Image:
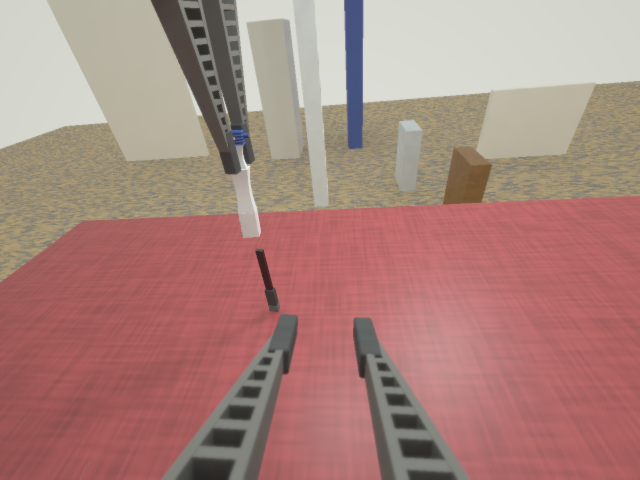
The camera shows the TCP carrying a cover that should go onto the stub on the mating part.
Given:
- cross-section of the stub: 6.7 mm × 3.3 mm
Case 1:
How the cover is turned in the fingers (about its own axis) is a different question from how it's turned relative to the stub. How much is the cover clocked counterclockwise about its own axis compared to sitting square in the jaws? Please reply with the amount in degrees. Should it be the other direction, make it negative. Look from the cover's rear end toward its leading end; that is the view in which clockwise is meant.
21
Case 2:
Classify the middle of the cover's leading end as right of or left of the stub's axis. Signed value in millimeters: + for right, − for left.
-2.4
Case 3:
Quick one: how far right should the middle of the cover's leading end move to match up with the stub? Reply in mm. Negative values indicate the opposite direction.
2.4
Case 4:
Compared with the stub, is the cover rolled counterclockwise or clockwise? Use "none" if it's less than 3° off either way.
Counterclockwise
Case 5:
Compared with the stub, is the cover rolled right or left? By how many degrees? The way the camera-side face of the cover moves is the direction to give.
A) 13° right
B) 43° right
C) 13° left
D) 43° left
A
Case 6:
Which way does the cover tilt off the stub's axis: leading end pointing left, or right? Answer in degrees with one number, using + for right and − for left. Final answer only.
-4
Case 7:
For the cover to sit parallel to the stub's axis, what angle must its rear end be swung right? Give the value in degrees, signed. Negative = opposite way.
-4
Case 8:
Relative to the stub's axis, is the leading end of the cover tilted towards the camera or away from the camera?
Towards
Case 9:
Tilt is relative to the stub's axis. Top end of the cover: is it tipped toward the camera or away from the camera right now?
away
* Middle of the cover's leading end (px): (252, 234)
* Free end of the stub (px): (259, 250)
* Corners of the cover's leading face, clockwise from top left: (245, 232), (261, 231), (259, 237), (242, 238)
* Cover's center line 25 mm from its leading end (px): (247, 207)
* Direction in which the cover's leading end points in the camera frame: [0.05, 0.88, 0.48]
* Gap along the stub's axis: 16.6 mm
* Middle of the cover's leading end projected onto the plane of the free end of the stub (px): (256, 250)
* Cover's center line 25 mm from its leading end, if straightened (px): (245, 209)
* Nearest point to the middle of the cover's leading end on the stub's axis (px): (255, 234)
